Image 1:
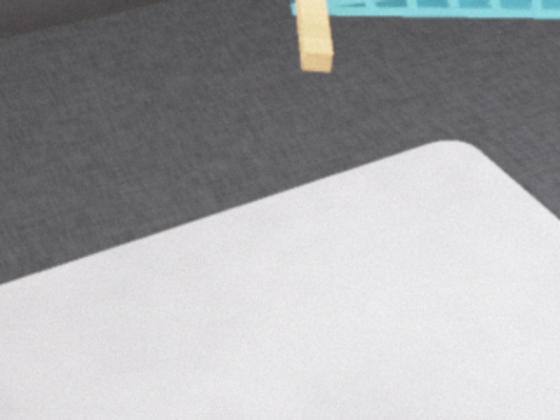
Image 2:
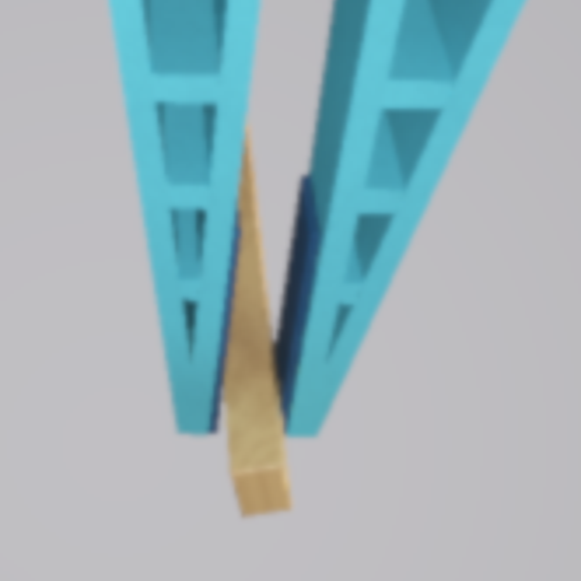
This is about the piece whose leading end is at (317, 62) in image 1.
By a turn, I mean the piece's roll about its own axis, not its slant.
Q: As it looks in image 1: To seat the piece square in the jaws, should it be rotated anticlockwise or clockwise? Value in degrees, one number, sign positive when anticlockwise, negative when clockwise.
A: 15
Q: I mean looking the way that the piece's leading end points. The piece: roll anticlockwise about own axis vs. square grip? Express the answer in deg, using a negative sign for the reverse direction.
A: 15
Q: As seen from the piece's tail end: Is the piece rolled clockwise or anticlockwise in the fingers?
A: anticlockwise
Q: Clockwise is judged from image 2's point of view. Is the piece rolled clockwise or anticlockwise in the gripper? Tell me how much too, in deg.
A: anticlockwise, 15 degrees
